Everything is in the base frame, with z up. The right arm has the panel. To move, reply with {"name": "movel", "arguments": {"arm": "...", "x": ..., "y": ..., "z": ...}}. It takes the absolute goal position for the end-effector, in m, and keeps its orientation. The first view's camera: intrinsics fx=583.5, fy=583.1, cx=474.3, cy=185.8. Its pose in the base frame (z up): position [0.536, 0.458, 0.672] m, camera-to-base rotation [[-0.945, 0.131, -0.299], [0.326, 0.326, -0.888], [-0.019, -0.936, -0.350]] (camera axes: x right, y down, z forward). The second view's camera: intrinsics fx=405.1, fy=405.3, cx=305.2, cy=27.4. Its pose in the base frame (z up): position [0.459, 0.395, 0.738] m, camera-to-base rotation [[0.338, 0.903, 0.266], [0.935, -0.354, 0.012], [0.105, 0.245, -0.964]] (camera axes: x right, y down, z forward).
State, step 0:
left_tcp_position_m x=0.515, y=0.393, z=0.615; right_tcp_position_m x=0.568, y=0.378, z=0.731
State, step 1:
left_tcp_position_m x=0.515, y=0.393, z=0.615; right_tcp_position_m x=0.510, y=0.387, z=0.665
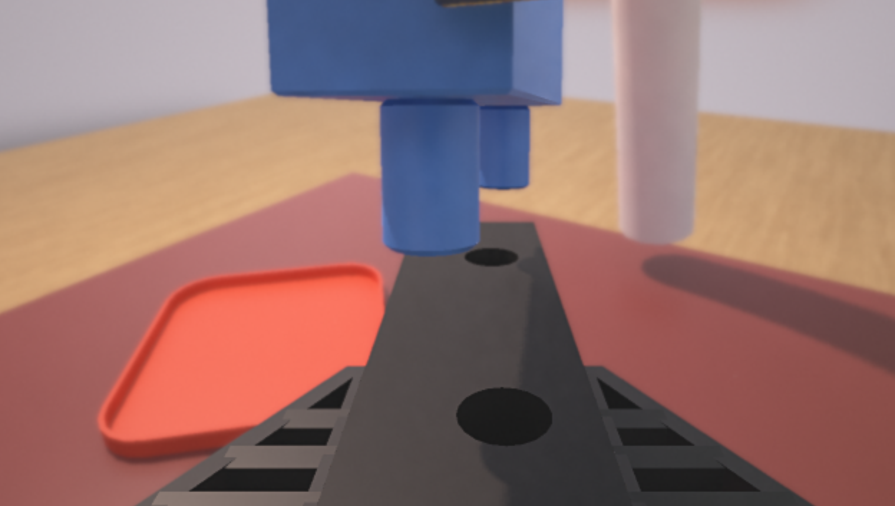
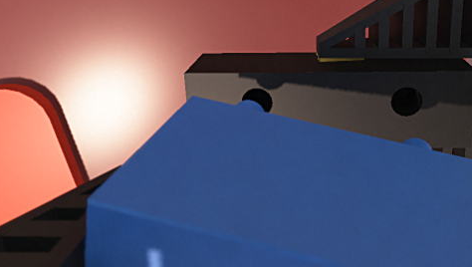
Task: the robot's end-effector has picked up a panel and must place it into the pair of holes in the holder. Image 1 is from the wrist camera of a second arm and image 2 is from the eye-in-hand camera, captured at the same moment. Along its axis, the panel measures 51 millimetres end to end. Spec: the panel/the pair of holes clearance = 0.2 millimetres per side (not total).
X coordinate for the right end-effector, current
0.510 m
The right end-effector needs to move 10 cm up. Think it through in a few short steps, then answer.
Now at x=0.510, y=0.387, z=0.665
Move by x=0.000, y=0.000, z=0.100
x: 0.510 + 0.000 = 0.510
y: 0.387 + 0.000 = 0.387
z: 0.665 + 0.100 = 0.765
=> {"name": "movel", "arguments": {"arm": "right", "x": 0.510, "y": 0.387, "z": 0.765}}
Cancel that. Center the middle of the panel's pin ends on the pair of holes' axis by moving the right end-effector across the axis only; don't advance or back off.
{"name": "movel", "arguments": {"arm": "right", "x": 0.508, "y": 0.389, "z": 0.665}}
